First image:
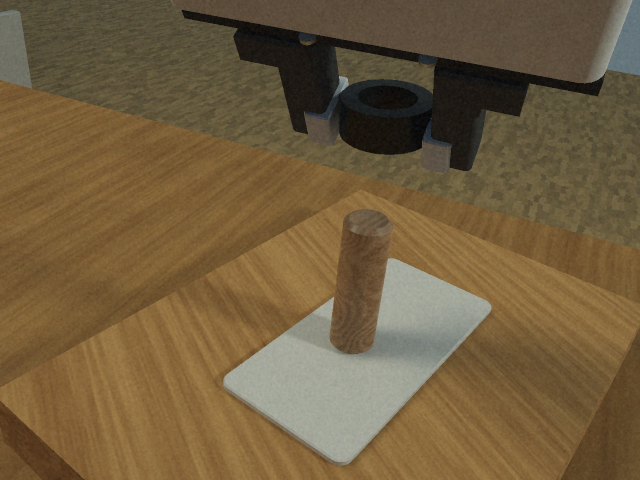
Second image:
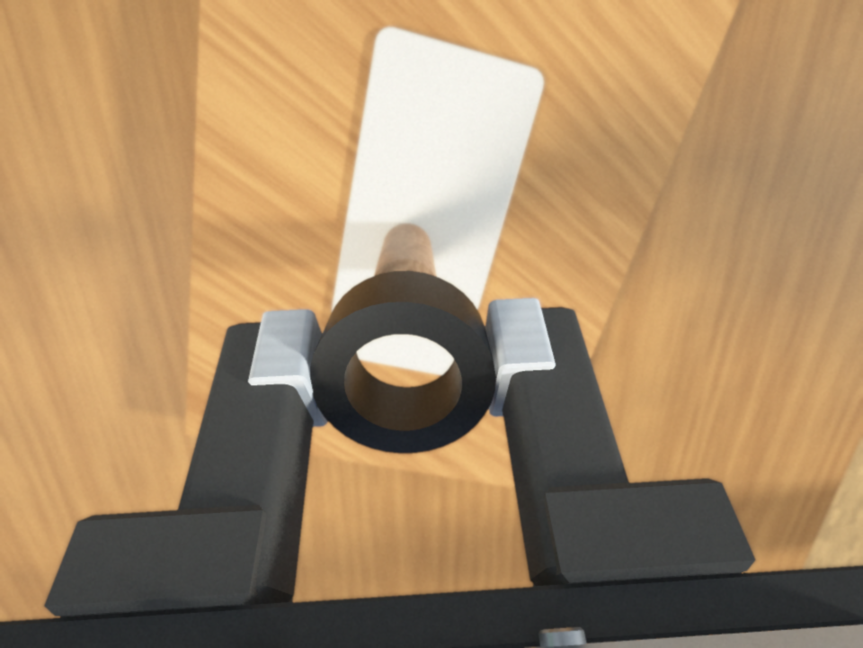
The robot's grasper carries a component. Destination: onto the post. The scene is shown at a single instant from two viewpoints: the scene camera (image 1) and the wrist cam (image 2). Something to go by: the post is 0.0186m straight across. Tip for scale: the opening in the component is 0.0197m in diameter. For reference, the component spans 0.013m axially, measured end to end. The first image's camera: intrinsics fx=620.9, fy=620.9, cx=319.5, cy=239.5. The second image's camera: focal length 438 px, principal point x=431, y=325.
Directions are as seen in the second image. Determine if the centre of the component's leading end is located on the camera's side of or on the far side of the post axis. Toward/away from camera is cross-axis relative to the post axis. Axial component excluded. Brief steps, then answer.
The second image: leading end at x=406, y=345, post at x=404, y=295
The first image: leading end at x=384, y=133, post at x=368, y=218
Let g be the gap along the axis, d the offset away from the second image's camera, and s the offset to the right in the second image
s ≈ 0.8 mm
In the second image it looks 9.6 mm out along the axis: 0.32 g + 0.95 d - 0.01 s = 9.6
In the first image it looks 29.3 mm out along the axis: 0.88 g - 0.45 d - 0.16 s = 29.3
Solving: g = 32.9 mm, d = -1.0 mm
So: camera's side

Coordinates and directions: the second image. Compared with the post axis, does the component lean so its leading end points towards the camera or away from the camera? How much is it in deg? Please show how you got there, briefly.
Leading end at x=406, y=345
10 mm back along its center line: x=404, y=374
If it were straight, that would be at x=405, y=369
The difference has a component of 5.4 px away from the camera
At about 5.1 px/mm, that's 5.4 / 5.1 = 1.1 mm
Its back end leans asin(1.1 / 10) = 6° that way, so its leading end points towards the camera
So: towards, 6 degrees
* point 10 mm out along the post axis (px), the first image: x=372, y=194
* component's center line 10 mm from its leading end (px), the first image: x=386, y=106
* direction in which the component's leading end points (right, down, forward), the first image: [-0.01, 0.81, 0.59]
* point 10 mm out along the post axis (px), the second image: x=404, y=308
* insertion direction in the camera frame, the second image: [-0.04, -0.38, 0.92]
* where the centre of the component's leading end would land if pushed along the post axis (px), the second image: x=408, y=291
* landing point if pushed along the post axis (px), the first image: x=372, y=218
